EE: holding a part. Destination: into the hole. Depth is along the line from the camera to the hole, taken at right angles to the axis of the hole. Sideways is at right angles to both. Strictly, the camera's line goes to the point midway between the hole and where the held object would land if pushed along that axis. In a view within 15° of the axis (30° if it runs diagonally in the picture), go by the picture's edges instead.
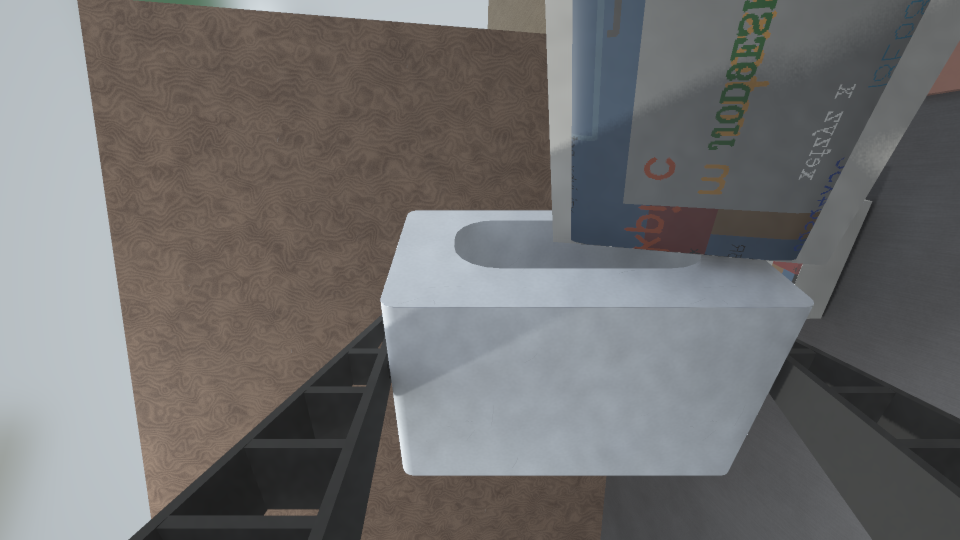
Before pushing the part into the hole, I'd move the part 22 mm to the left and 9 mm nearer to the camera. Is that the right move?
Not yet. Tilt the part's back end 4 deg to the right and 16 deg further from the camera, pivoting on its tip. Twist it 19 deg anticlockwise, as seen from its back end. Then make that move, and push it straight in.

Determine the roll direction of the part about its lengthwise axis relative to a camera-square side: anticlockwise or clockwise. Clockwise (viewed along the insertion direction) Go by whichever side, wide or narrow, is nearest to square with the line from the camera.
anticlockwise

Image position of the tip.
[674, 222]

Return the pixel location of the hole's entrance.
[573, 241]

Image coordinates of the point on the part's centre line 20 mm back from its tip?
[690, 147]

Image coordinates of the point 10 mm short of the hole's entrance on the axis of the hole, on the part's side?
[579, 203]

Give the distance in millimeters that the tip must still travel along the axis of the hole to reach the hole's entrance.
5 mm

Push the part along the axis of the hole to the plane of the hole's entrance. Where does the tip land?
[669, 241]

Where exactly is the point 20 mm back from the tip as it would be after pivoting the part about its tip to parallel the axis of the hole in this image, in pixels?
[697, 138]

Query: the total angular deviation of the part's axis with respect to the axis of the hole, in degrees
17 deg
